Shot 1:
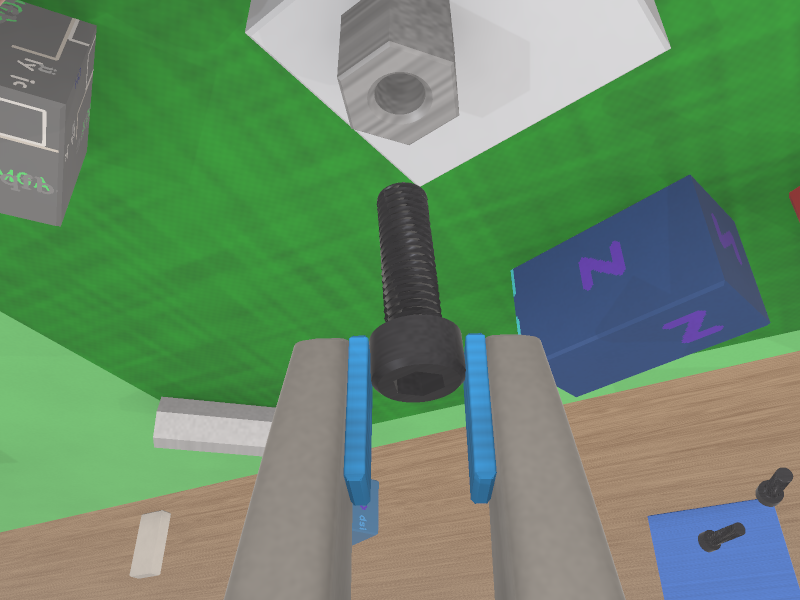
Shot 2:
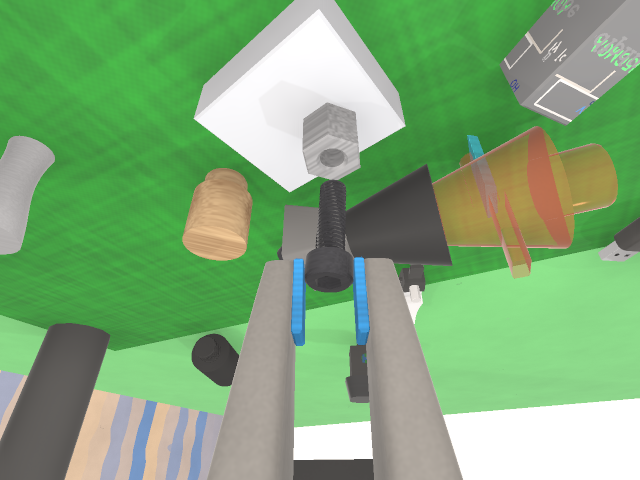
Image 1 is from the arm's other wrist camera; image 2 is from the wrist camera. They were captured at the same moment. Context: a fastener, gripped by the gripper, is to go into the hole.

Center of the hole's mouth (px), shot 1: [399, 99]
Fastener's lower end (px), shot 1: [401, 198]
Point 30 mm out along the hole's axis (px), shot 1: [401, 304]
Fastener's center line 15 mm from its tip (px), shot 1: [412, 307]
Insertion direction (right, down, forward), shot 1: [-0.01, -0.83, 0.56]
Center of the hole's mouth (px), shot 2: [332, 160]
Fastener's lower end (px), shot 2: [333, 188]
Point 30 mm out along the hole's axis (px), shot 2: [335, 263]
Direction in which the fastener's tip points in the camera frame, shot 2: [0.06, -0.82, 0.57]
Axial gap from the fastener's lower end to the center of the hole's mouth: 12.8 mm
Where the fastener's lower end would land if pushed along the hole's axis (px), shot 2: [331, 149]
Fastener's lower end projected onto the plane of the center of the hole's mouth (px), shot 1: [401, 122]
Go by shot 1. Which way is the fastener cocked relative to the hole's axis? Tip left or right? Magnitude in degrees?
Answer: 3.7° left
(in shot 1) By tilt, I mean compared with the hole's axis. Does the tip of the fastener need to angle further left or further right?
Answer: Further right
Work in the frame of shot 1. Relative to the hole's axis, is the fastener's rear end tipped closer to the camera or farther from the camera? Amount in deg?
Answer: 0.5° farther
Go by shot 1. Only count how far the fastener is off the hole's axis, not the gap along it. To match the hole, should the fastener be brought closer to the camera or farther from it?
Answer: Closer
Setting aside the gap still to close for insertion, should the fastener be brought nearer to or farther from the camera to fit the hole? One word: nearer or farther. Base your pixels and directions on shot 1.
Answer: nearer
